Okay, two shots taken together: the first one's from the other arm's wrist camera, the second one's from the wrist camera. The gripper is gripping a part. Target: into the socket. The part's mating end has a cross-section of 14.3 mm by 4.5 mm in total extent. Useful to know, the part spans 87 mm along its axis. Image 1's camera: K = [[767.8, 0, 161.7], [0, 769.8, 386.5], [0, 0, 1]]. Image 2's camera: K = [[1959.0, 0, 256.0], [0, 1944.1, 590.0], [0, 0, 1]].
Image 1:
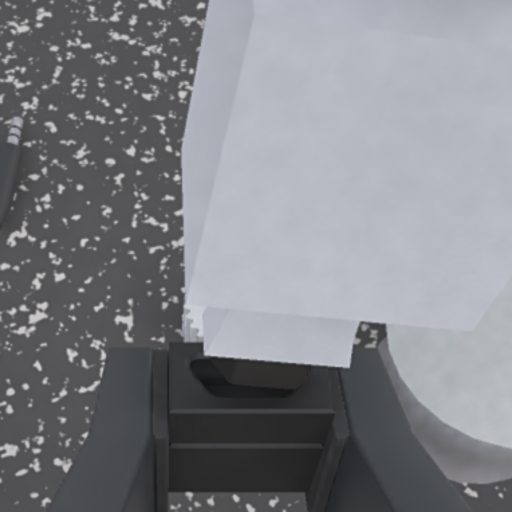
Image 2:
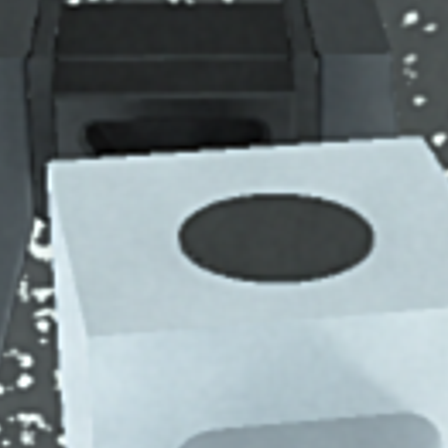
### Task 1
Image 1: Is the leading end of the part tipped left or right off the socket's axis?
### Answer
left

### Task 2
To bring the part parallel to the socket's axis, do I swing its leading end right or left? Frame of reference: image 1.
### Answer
right

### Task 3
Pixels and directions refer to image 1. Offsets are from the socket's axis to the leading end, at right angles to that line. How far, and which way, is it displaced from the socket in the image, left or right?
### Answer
1.6 mm right

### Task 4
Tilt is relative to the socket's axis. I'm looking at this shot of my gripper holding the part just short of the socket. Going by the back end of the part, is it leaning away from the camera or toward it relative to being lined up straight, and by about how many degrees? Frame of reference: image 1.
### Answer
Away from the camera, 3°

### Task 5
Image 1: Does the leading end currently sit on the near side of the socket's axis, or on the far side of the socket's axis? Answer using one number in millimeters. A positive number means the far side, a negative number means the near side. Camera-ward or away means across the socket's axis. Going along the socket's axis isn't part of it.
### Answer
-0.4

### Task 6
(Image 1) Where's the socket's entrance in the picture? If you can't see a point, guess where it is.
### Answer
[249, 374]

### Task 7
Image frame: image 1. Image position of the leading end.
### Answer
[261, 373]

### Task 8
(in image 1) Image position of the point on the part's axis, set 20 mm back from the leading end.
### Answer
[305, 264]

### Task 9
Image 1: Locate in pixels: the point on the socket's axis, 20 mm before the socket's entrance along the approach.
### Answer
[266, 269]

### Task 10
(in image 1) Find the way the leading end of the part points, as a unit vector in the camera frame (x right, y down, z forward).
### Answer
[-0.14, 0.59, 0.79]

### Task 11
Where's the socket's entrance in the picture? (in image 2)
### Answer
[174, 156]

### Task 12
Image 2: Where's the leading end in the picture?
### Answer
[191, 168]

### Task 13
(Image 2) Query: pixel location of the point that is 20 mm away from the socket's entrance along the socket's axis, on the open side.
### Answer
[176, 259]

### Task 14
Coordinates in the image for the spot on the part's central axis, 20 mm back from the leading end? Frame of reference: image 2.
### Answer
[228, 265]

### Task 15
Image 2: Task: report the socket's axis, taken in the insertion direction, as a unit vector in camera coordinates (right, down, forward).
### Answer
[-0.04, -0.60, 0.80]

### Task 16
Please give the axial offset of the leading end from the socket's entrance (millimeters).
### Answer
1.1

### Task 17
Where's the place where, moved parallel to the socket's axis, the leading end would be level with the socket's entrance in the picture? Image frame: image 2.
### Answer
[191, 163]

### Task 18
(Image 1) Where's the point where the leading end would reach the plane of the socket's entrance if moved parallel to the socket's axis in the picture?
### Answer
[261, 378]
